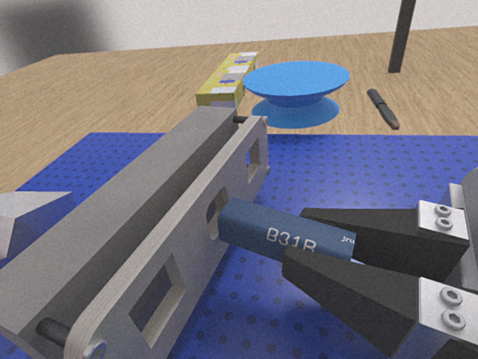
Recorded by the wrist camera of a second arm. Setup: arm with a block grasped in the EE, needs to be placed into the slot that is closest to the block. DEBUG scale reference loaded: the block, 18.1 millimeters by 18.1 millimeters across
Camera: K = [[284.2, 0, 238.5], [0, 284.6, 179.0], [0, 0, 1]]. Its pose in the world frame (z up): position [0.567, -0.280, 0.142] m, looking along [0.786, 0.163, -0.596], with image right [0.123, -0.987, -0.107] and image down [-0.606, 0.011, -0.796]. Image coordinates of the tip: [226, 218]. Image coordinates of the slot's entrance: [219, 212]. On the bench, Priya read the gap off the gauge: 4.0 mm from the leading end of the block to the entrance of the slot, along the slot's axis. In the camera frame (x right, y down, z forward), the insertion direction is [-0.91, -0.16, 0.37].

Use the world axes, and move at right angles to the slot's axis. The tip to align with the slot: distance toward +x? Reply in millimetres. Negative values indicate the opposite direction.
0.0
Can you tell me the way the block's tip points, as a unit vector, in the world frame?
[0.32, 0.94, 0.07]
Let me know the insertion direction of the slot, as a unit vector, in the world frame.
[0.28, 0.96, 0.00]
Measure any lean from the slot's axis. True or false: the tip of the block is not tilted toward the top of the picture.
False
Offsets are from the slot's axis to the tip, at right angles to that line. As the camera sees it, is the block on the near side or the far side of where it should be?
the far side
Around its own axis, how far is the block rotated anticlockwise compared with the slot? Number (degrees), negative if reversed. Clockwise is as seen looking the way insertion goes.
-3
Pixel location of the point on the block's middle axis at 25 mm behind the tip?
[272, 233]
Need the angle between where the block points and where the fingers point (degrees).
0
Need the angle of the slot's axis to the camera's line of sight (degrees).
65
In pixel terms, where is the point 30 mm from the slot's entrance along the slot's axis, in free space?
[275, 225]
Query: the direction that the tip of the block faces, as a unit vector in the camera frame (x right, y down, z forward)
[-0.90, -0.24, 0.37]
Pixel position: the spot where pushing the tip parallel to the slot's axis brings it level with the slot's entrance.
[219, 216]
